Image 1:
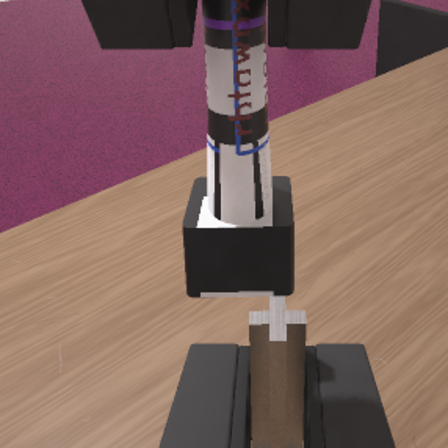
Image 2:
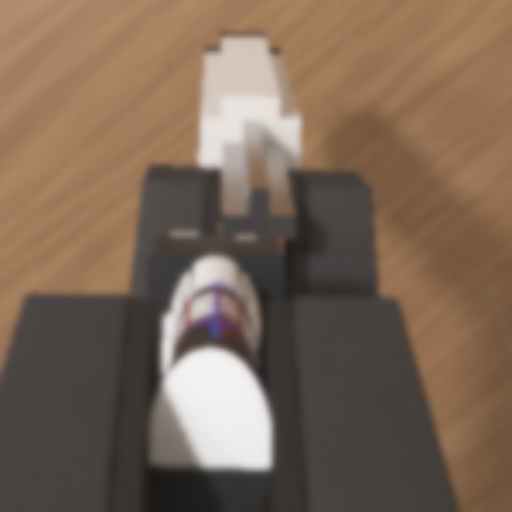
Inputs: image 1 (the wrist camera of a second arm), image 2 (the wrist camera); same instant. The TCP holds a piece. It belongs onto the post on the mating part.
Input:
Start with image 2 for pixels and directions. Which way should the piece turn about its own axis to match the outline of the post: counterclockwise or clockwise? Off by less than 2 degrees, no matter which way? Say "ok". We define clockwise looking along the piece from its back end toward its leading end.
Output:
ok
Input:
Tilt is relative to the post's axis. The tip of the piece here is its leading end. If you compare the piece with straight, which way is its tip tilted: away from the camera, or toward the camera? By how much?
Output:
Away from the camera, 8 degrees
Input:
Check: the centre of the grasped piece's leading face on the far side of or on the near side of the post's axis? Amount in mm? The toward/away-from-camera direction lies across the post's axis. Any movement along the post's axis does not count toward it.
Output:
far side, 4 mm
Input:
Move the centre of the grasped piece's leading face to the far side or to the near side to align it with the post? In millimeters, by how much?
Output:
near side, 4 mm
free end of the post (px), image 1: (277, 317)
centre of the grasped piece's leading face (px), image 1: (242, 265)
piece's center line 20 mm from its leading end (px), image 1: (239, 154)
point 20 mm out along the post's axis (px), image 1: (277, 230)
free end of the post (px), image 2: (259, 226)
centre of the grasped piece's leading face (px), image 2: (216, 304)
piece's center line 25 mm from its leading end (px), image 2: (213, 353)
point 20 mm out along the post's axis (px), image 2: (264, 273)
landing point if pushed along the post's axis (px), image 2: (216, 262)
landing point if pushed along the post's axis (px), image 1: (244, 339)
